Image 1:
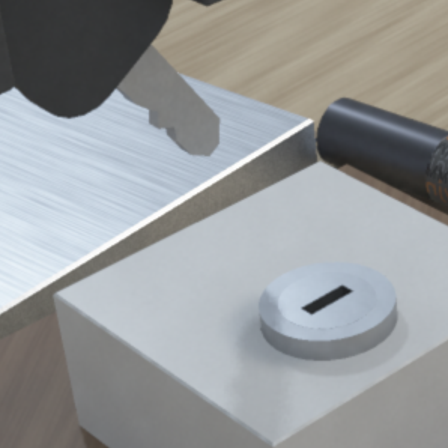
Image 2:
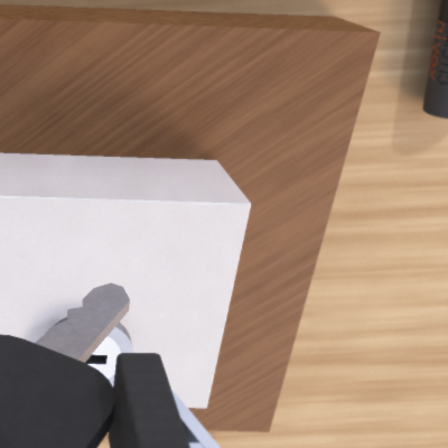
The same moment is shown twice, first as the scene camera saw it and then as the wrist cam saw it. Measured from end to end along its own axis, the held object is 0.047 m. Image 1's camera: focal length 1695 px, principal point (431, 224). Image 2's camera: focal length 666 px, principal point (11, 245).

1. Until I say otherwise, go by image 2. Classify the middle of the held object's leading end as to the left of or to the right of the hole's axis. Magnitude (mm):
Right, 8 mm
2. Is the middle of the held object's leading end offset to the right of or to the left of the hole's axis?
Right
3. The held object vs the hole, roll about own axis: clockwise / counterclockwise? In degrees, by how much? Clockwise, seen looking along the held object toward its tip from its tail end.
Counterclockwise, 1.3 deg
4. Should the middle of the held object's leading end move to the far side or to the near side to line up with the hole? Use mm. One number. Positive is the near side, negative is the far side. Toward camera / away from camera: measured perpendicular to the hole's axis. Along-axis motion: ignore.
-24
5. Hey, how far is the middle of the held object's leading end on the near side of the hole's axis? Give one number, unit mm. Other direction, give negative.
+24
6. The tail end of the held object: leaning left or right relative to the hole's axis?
Left
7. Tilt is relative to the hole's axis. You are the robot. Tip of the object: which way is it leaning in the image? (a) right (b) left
a
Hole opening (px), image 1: (327, 299)
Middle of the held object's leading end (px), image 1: (209, 147)
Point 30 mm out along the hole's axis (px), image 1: (308, 104)
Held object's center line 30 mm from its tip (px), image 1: (92, 25)
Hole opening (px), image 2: (88, 359)
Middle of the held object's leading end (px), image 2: (116, 290)
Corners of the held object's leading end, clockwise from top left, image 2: (111, 282), (123, 286), (122, 297), (110, 293)
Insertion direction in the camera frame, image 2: [0.00, -0.46, 0.89]
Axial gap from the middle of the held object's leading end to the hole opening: 14 mm
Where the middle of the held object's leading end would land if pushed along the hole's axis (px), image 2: (106, 251)
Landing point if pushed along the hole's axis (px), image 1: (220, 230)
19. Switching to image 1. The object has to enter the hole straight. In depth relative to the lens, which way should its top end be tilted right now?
Away from the lens
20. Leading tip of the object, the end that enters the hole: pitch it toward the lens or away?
Toward the lens
